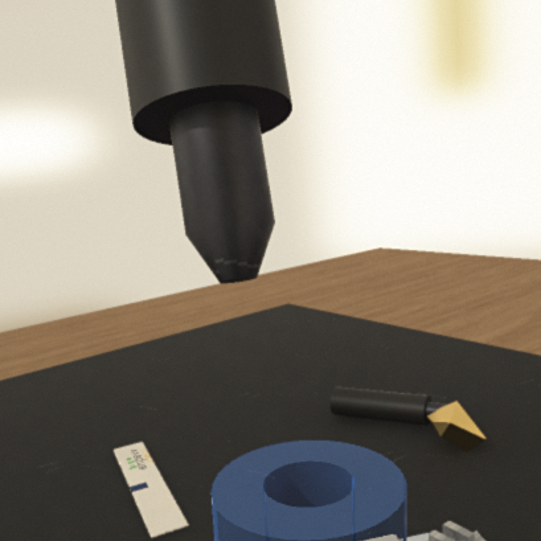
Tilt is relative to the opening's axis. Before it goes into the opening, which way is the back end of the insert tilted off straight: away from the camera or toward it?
The back end is tilted 17° away from the camera.
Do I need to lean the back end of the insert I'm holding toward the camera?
Yes.
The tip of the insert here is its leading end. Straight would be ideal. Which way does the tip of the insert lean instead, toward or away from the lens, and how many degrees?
Toward the lens, 17°
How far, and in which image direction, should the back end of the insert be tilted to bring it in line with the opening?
6° to the right
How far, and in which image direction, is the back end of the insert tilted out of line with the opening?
6° to the left
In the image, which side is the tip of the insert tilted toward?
Right
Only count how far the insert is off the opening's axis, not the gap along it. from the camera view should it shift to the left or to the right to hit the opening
to the right
